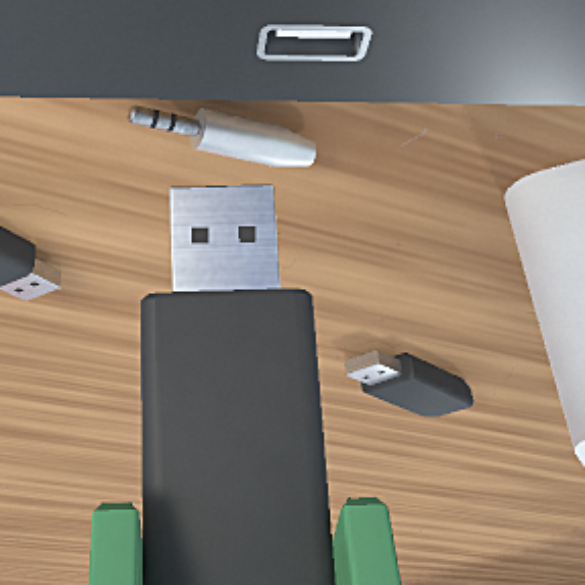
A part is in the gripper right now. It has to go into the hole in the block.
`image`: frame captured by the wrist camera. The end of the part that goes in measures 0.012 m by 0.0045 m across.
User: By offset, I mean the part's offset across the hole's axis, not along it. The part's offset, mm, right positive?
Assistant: -13.0 mm

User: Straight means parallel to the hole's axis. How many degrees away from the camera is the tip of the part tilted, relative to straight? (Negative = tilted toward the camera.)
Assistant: -18°

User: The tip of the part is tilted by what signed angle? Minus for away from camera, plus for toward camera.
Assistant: +18°
